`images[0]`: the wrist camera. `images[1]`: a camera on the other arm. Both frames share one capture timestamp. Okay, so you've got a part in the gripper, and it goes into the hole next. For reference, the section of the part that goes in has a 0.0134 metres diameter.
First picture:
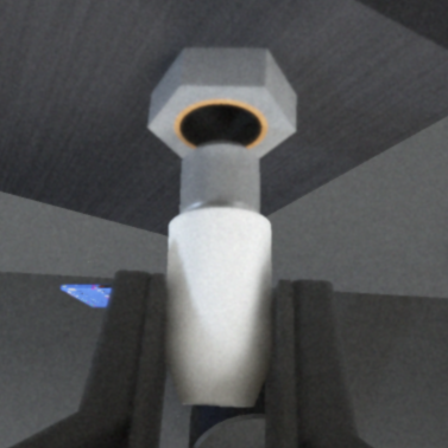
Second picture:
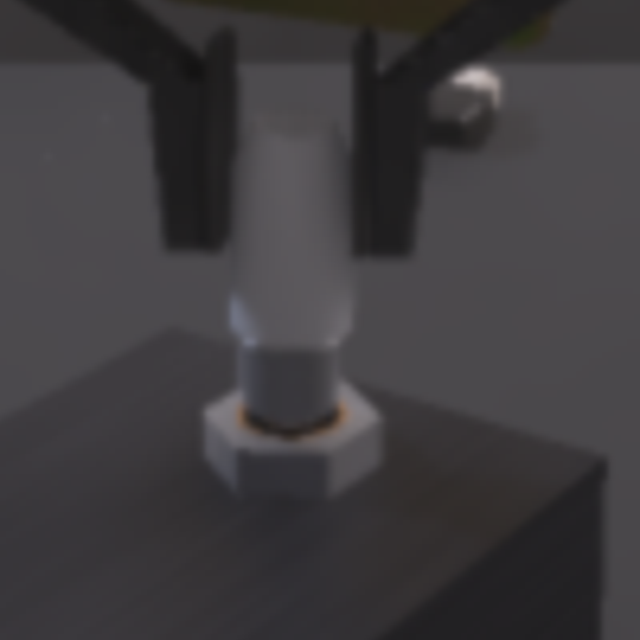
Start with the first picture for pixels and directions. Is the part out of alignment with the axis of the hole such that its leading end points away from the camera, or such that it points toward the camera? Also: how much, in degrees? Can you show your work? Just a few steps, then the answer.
If it were straight, the part would be seen about 58° from end-on
It's seen about 60° from end-on
Its back end leans 60 - 58 = 2° away from the camera, so its leading end points toward the camera
Answer: Toward, 2°
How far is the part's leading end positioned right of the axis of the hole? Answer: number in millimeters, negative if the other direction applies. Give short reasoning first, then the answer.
Leading end at [220, 154], hole at [220, 129]
Gap along the axis ≈ 2.5 mm
Pushed straight in, it lands at [221, 142]
Its miss has a component of 1.7 px right
Scale that way ≈ 5.8 px/mm
Offset = 1.7 / 5.8 = 0.3 mm
Answer: 0.3
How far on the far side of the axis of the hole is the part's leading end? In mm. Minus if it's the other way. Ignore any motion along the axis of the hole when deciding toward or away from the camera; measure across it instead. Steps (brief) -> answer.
The first picture: leading end at [220, 154], hole at [220, 129]
The second picture: leading end at [289, 411], hole at [291, 414]
Let g be the gap along the axis, d the offset away from the first picture's camera, and s the offset to the right in the first picture
s ≈ 0.3 mm
In the first picture it looks 4.3 mm out along the axis: 0.82 g + 0.57 d = 4.3
In the second picture it looks 0.5 mm out along the axis: 0.89 g - 0.45 d - 0.06 s = 0.5
Solving: g = 2.5 mm, d = 3.9 mm
Answer: 3.9
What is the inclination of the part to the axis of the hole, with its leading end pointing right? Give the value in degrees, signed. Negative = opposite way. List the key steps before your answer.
Leading end at [220, 154]
30 mm back along its center line: [218, 321]
If it were straight, that would be at [208, 319]
The difference has a component of 9.3 px right
At about 6.37 px/mm, that's 9.3 / 6.37 = 1.5 mm
Its back end leans asin(1.5 / 30) = 3° that way, so its leading end points left
Answer: -3
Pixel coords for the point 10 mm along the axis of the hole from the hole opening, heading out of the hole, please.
[216, 181]
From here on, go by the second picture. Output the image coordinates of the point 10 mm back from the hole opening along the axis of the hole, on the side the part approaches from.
[289, 349]
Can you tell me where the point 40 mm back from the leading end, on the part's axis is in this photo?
[294, 141]
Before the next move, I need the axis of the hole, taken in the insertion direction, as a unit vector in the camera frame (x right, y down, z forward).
[0.03, 0.93, 0.36]
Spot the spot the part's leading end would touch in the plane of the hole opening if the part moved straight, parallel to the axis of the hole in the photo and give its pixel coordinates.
[290, 427]
